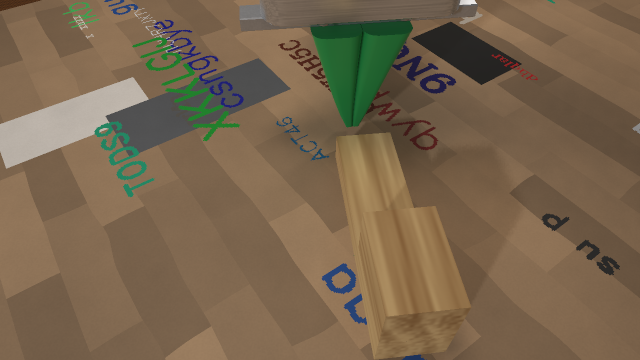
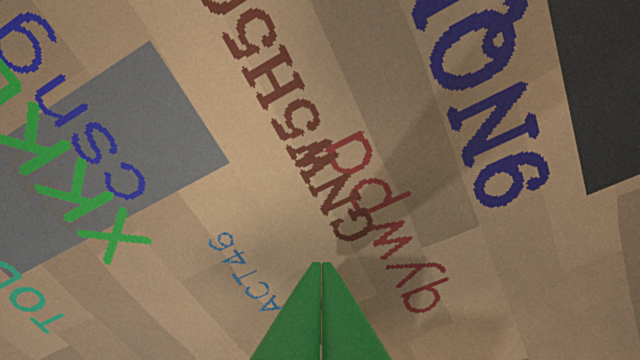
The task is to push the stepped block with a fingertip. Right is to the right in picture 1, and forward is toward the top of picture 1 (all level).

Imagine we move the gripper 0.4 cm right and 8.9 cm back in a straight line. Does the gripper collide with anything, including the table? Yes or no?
Yes
